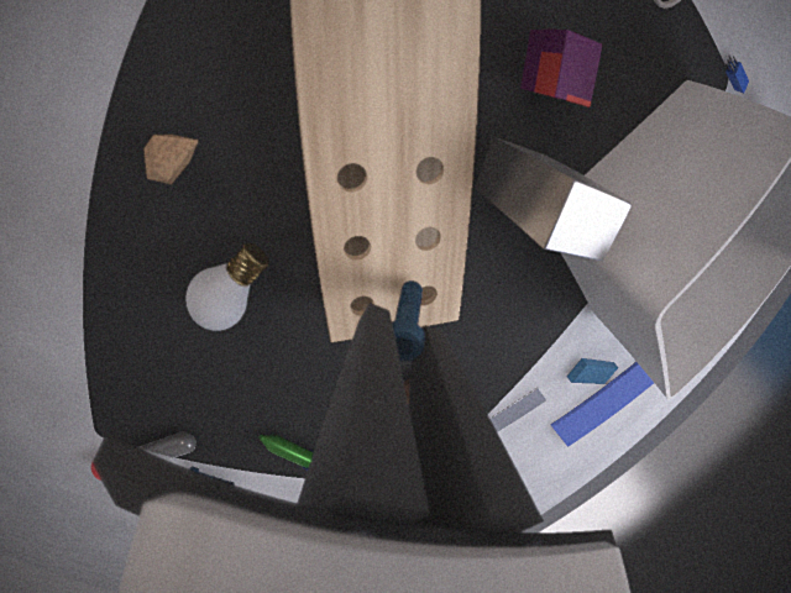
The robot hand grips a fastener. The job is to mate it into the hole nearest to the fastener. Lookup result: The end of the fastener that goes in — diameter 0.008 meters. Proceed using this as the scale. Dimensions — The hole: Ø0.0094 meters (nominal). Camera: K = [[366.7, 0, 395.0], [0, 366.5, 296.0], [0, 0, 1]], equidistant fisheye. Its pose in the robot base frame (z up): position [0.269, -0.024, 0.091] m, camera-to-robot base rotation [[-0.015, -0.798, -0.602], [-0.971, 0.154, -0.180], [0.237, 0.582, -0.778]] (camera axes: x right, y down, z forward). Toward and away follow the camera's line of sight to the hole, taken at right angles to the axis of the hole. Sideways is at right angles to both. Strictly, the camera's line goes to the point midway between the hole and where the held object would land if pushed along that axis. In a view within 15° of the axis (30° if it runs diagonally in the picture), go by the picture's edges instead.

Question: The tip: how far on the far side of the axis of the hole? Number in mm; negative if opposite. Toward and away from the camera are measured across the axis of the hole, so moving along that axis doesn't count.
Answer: -7

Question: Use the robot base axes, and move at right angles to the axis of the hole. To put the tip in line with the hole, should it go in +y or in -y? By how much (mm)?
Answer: -y, 6 mm

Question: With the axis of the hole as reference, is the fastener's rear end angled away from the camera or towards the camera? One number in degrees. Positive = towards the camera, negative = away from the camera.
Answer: 16

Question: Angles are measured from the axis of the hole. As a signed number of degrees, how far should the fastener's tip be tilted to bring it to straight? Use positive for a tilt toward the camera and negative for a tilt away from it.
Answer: +16°

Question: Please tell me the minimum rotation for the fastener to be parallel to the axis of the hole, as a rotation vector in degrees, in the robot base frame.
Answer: [20, -8, 0]

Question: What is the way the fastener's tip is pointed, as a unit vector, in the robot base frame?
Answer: [-0.14, -0.35, -0.93]

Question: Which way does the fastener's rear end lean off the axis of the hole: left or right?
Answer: Left

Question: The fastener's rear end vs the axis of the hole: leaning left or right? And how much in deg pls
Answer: Left, 15 deg

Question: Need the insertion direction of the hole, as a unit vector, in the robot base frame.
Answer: [0.00, 0.00, -1.00]
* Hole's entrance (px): (425, 295)
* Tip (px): (412, 289)
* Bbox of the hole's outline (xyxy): [414, 285, 437, 305]
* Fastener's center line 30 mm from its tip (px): (404, 335)
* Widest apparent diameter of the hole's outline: 24 px
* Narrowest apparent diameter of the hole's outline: 18 px
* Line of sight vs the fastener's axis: 28 deg
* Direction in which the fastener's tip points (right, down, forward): [0.12, -0.48, 0.87]
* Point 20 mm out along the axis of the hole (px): (443, 329)
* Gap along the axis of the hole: 2 mm
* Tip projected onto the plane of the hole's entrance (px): (410, 287)
